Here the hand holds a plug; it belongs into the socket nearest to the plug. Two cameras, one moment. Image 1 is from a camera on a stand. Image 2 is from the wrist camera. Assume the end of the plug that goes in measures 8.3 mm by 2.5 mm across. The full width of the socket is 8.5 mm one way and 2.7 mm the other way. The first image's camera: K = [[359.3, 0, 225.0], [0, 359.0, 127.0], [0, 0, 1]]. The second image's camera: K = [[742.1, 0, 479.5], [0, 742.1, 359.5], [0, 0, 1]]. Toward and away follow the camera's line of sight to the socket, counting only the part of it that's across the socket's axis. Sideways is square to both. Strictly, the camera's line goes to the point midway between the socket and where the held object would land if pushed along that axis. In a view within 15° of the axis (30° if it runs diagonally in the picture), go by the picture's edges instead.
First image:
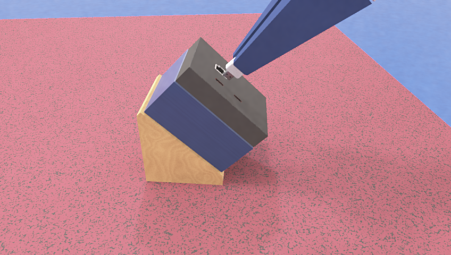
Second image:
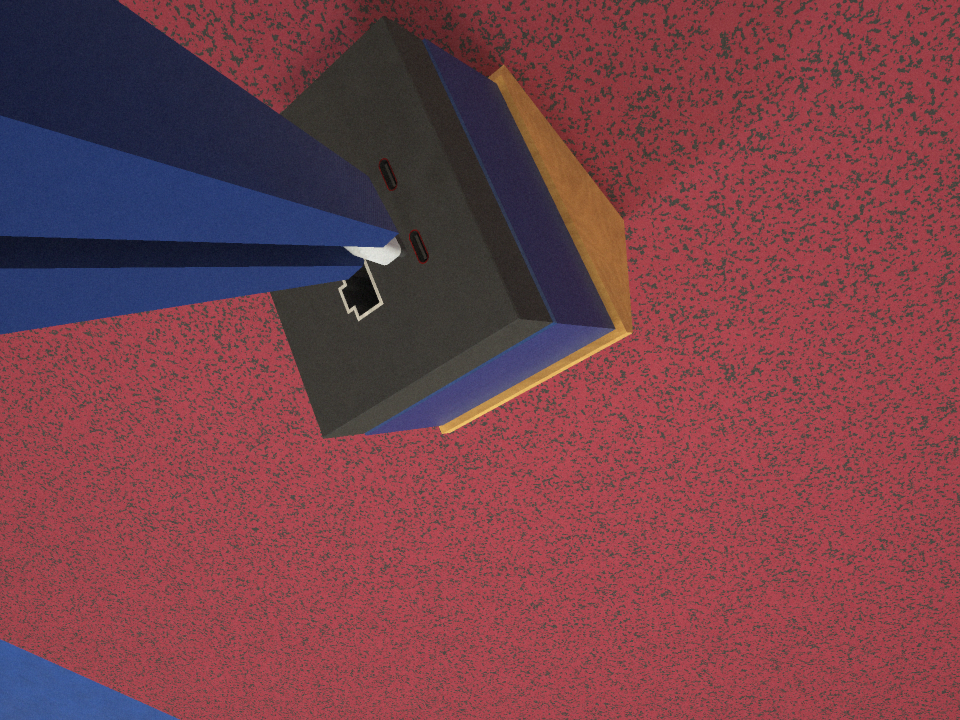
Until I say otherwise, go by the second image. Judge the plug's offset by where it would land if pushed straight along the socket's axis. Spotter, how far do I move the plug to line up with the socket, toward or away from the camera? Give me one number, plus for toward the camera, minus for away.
+1.5 mm

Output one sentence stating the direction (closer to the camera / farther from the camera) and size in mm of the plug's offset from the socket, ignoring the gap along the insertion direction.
The plug is 1.5 mm farther from the camera.

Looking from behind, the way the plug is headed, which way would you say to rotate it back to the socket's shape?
Clockwise.

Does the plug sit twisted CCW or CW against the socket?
It sits twisted 6° CCW.

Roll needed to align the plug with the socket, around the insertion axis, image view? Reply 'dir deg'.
cw 6

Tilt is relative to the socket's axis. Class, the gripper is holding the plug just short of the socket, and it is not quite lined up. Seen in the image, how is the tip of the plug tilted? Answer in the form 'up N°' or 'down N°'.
down 5°

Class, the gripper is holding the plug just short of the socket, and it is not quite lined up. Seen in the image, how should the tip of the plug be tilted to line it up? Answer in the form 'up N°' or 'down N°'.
up 5°

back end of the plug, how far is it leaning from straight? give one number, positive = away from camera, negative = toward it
-5°

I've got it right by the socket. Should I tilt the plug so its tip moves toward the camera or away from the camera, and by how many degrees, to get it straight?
Tip toward the camera, 5°

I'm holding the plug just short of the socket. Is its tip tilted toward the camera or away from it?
Away from the camera.
